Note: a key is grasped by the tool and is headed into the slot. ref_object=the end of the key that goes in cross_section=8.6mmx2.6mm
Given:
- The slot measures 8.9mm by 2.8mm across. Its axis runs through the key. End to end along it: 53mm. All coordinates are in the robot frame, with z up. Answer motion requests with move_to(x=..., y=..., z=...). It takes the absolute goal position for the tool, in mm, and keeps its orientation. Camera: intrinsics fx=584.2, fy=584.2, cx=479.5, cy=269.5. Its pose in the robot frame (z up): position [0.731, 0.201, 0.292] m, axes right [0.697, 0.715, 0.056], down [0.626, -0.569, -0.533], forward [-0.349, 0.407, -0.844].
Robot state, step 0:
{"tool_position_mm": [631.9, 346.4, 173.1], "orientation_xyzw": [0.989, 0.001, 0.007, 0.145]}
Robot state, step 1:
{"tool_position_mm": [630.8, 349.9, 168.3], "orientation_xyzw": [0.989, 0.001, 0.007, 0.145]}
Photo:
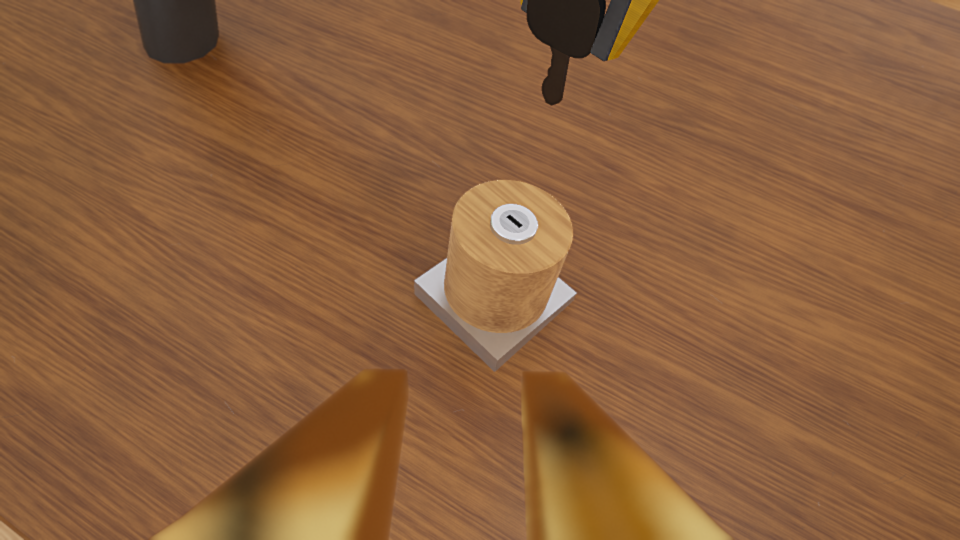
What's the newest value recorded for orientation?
[0.989, 0.001, 0.007, 0.145]

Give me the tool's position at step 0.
[631.9, 346.4, 173.1]

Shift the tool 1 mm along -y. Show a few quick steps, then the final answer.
Now at [630.8, 349.9, 168.3]
Move by [0.0, -1.0, 0.0]
x: 630.8 + 0.0 = 630.8
y: 349.9 - 1.0 = 348.9
z: 168.3 + 0.0 = 168.3
So: move_to(x=630.8, y=348.9, z=168.3)
